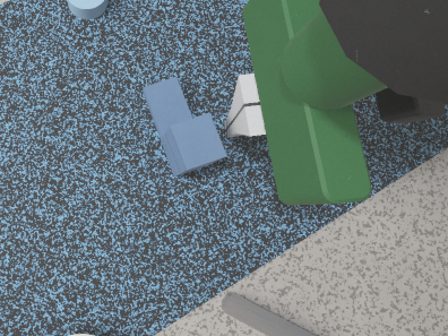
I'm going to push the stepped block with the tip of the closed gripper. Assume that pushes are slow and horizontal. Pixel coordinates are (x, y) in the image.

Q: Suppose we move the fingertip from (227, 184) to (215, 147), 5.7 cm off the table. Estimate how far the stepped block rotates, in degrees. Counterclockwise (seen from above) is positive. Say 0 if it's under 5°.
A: 8
